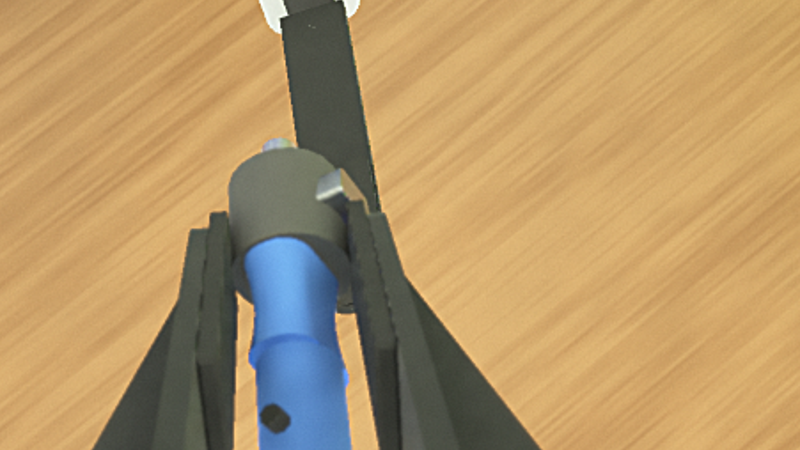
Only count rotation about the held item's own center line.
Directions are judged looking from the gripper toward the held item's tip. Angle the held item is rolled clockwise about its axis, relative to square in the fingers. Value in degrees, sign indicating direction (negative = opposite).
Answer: -26.3
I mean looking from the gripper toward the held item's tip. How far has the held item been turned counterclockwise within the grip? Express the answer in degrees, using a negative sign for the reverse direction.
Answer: 26.3
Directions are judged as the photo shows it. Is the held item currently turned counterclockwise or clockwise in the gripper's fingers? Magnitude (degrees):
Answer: 26.3° counterclockwise
